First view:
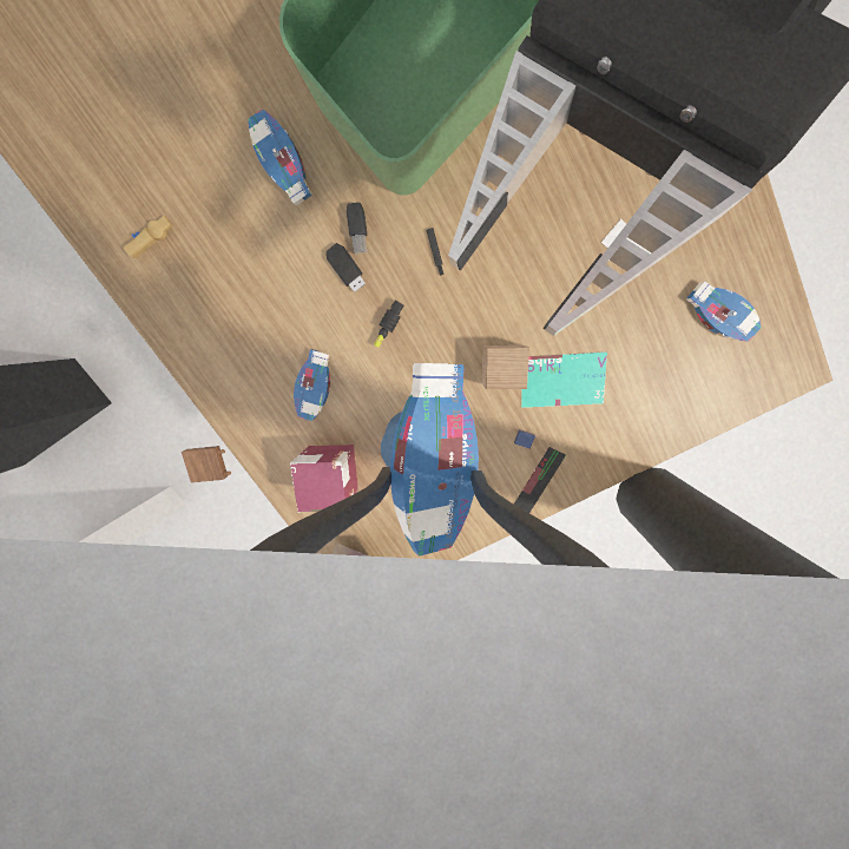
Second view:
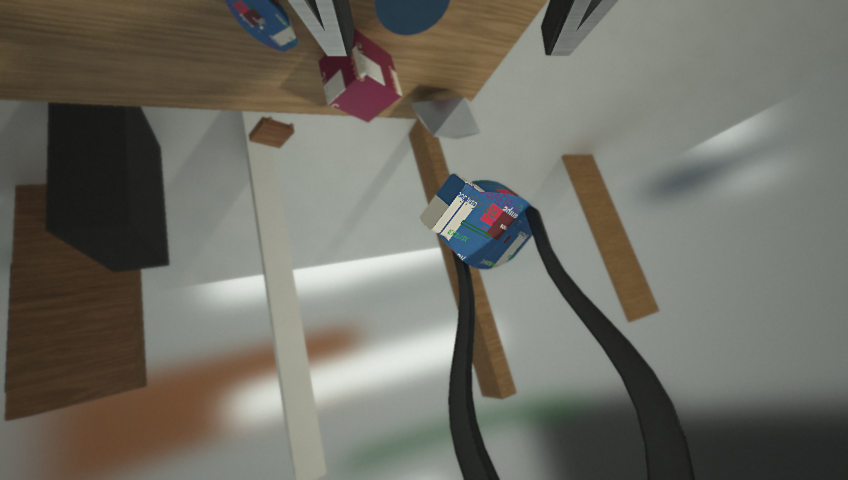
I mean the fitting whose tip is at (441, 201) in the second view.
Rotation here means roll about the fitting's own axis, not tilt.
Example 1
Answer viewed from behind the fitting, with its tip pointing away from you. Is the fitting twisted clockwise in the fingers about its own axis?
yes
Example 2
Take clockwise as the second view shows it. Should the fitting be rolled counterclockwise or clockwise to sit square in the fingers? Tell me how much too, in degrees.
clockwise, 32 degrees
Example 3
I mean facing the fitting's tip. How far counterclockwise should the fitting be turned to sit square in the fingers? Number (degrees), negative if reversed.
-32
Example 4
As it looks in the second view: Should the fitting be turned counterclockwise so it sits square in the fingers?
no
